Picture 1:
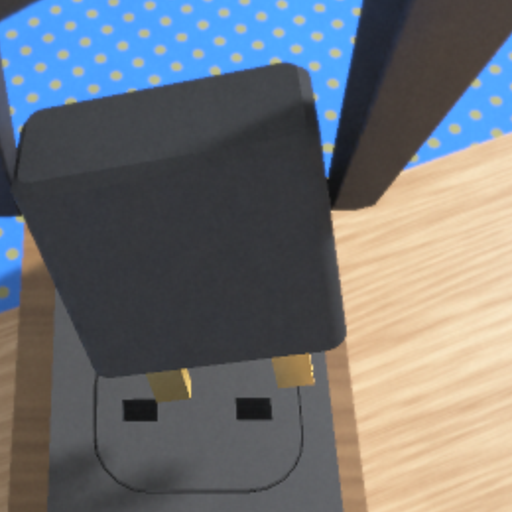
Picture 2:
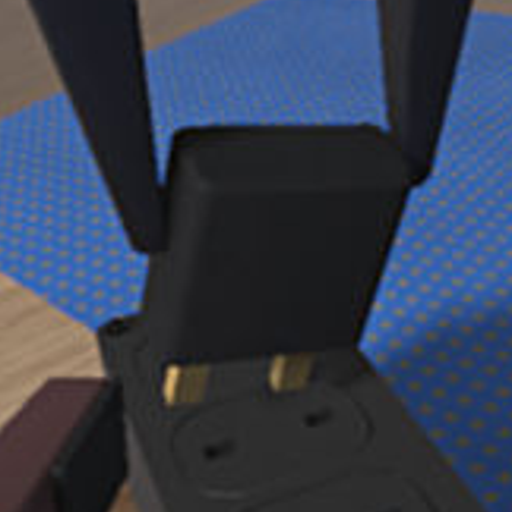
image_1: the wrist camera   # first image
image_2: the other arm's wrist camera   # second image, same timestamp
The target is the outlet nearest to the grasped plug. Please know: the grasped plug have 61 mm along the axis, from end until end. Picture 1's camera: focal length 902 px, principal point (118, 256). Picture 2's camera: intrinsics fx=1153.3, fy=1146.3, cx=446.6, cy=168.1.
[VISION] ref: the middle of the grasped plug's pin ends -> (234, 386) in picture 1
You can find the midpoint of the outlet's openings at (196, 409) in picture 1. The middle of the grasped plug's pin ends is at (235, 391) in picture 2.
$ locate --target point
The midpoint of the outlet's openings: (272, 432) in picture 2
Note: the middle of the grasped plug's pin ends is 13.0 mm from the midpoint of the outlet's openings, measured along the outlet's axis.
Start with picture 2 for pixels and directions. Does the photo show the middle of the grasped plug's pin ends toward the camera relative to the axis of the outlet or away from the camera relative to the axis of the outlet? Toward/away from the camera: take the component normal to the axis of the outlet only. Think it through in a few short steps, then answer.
Picture 2: tip at (235, 391), outlet at (272, 432)
Picture 1: tip at (234, 386), outlet at (196, 409)
Let g be the gap along the axis, d the offset away from picture 2's camera, and s the offset to the right in picture 2
s ≈ -6.1 mm
In picture 2 it looks 9.5 mm out along the axis: 0.8 g + 0.6 d + 0.01 s = 9.5
In picture 1 it looks 5.0 mm out along the axis: 0.32 g - 0.95 d + 0.07 s = 5.0
Solving: g = 13.0 mm, d = -1.3 mm
Answer: Toward
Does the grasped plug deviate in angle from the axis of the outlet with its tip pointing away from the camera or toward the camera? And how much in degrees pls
13 deg away
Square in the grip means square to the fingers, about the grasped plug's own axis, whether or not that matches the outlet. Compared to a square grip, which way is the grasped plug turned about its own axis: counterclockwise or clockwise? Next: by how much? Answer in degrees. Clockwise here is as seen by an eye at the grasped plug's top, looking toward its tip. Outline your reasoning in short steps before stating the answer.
Across its tip, its midline runs from (166, 399) to (300, 382)
Square in the fingers, that would run from (167, 401) to (299, 381)
So it's rolled about 2° clockwise
Answer: 2 deg clockwise
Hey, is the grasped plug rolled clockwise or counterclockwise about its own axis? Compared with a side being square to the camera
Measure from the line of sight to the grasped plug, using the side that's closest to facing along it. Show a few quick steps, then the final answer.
Across its tip, its midline runs from (166, 399) to (300, 382)
Square to the camera, that would run from (166, 375) to (303, 406)
So it's rolled about 27° counterclockwise
Answer: Counterclockwise
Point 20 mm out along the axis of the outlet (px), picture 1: (201, 372)
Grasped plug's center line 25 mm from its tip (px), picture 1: (208, 296)
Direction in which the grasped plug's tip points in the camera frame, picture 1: [0.26, 0.68, 0.69]
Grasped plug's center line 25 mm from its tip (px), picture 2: (258, 301)
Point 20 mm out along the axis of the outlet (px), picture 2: (261, 353)
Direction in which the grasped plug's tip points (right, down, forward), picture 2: [-0.28, 0.80, 0.54]
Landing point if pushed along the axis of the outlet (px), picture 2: (243, 442)
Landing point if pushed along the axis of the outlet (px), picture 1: (229, 409)
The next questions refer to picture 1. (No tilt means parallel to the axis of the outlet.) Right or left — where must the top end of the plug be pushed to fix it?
It must be pushed to the right.
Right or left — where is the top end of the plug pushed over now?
It is pushed over to the left.
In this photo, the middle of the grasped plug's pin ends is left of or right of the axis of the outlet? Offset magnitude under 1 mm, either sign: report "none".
Right
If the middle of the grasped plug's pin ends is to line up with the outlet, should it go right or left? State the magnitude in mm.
6.1 mm left
